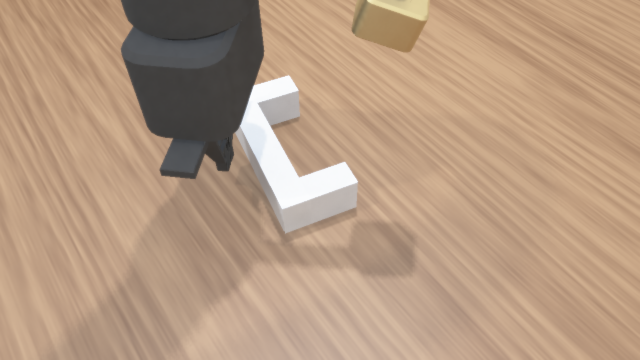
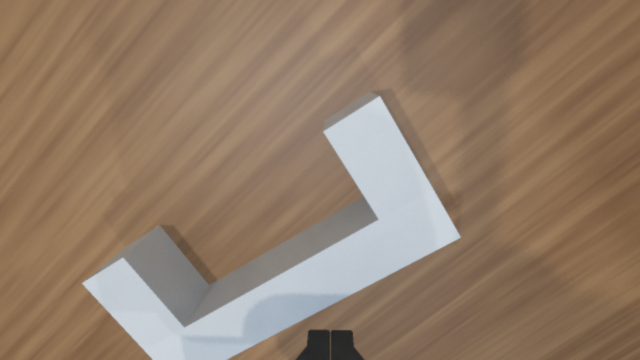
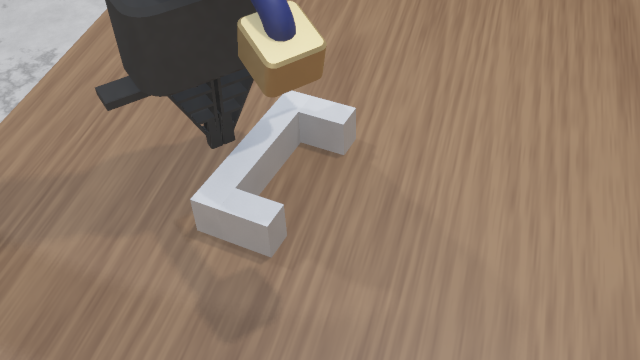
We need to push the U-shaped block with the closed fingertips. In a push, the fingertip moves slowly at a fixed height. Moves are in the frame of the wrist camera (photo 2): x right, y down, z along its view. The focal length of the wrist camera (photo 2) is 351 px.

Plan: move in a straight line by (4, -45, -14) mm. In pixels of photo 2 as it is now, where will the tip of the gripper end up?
(343, 227)

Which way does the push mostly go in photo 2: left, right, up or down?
up

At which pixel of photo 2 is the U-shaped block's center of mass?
(281, 257)

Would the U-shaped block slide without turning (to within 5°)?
No.

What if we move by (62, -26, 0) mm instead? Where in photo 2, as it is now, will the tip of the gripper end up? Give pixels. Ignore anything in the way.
(487, 272)
